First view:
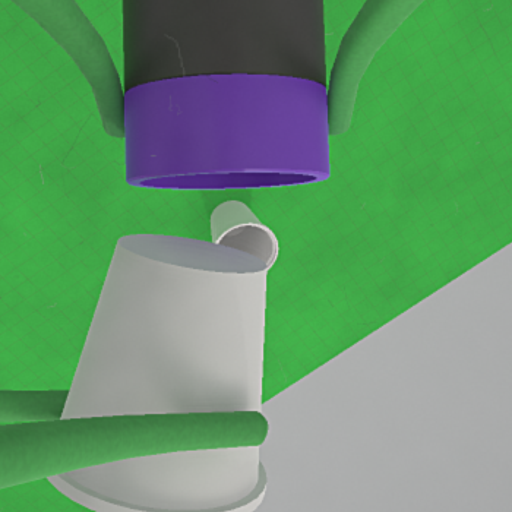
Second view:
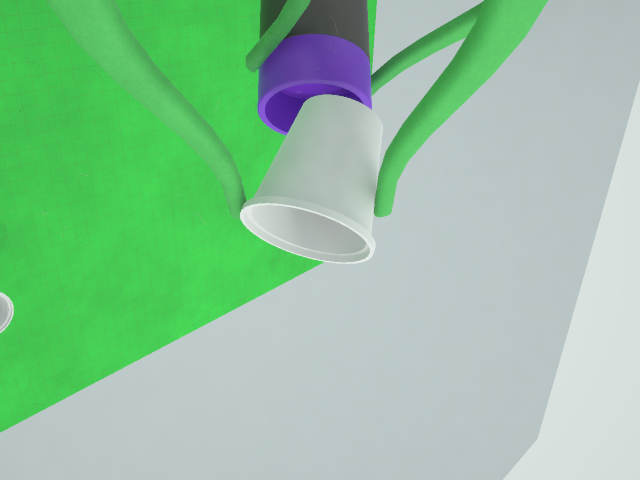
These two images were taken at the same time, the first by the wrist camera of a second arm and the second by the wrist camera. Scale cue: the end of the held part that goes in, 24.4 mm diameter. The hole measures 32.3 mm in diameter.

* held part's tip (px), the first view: [192, 252]
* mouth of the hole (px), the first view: [228, 181]
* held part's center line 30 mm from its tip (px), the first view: [161, 427]
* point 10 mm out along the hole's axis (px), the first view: [229, 236]
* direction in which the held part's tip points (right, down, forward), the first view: [0.18, -0.98, -0.12]
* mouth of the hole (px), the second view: [314, 112]
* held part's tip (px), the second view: [342, 120]
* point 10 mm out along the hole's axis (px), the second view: [315, 139]
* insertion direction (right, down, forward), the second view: [-0.01, -0.94, 0.34]
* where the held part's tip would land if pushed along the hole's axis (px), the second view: [341, 82]
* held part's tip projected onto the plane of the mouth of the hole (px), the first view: [190, 173]
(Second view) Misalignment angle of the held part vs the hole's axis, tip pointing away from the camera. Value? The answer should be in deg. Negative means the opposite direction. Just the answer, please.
1
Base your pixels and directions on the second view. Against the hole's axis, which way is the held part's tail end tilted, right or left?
left
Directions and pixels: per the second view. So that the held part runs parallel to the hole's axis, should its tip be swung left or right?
left
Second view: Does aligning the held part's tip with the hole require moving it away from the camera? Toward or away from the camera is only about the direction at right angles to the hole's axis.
yes
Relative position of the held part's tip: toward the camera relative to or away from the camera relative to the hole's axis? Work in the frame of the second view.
toward
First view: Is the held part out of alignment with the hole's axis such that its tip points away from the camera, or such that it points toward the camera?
toward
